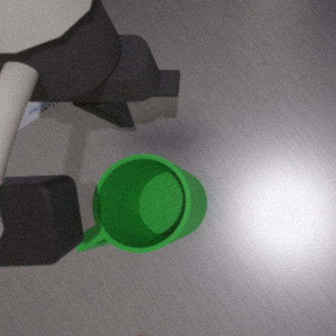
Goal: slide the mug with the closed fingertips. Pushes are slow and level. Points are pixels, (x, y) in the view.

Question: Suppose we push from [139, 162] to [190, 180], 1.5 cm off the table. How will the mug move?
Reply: It slides, and turns clockwise by about 35° (seen from above).
